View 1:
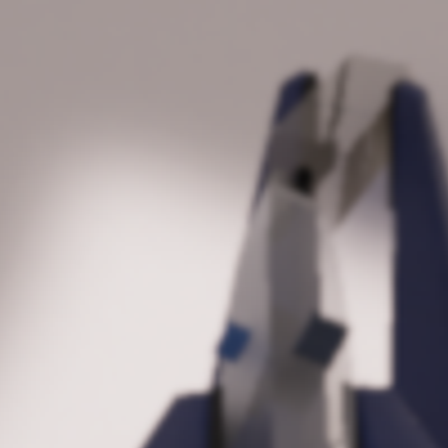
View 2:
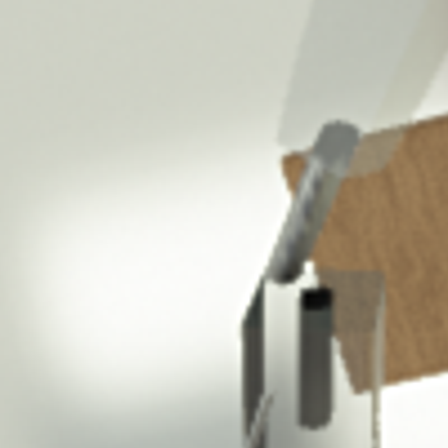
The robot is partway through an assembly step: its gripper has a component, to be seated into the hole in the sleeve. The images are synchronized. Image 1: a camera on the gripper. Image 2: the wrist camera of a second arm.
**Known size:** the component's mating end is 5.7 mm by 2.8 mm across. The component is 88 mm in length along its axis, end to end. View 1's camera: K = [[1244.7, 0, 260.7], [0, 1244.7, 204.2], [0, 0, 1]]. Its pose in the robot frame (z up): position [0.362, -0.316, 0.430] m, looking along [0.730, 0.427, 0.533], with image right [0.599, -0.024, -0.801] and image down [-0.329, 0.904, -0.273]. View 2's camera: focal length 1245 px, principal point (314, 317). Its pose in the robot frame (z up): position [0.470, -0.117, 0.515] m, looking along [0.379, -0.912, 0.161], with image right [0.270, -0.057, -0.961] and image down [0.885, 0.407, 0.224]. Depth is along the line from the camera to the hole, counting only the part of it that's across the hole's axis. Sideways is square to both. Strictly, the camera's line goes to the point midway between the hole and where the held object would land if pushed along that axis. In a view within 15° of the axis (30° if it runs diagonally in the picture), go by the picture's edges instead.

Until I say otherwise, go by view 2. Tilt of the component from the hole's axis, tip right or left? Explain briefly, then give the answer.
Tip at (281, 276)
20 mm back along its center line: (355, 96)
If it were straight, that would be at (279, 82)
The difference has a component of 75.9 px right
At about 10.58 px/mm, that's 75.9 / 10.58 = 7.2 mm
Its back end leans asin(7.2 / 20) = 21° that way, so its tip points left
Final answer: Left
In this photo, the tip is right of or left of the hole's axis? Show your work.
Tip at (281, 276), hole at (316, 297)
Gap along the axis ≈ 2.2 mm
Pushed straight in, it lands at (281, 296)
Its miss has a component of 34.3 px left
Scale that way ≈ 9.86 px/mm
Offset = 34.3 / 9.86 = 3.5 mm
Final answer: Left
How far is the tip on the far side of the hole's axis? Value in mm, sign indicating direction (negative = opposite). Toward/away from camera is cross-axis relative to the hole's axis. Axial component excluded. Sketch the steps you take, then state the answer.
View 2: tip at (281, 276), hole at (316, 297)
View 1: tip at (278, 183), hole at (302, 183)
Let g be the gap along the axis, d the offset away from view 2's camera, and s the offset to the right in view 2
s ≈ -3.5 mm
In view 2 it looks 2.1 mm out along the axis: 0.92 g + 0.39 d + 0.01 s = 2.1
In view 1 it looks 2.7 mm out along the axis: 0.5 g - 0.68 d - 0.54 s = 2.7
Solving: g = 2.2 mm, d = 0.4 mm
Final answer: +0.4
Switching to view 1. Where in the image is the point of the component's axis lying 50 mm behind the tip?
(283, 339)
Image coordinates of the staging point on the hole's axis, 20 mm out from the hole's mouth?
(258, 233)
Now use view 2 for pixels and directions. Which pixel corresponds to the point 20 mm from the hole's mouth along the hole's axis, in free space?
(316, 105)
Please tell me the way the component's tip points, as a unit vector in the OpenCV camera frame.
[-0.36, 0.85, 0.38]
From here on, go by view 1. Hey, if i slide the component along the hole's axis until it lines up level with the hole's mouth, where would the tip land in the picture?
(282, 179)
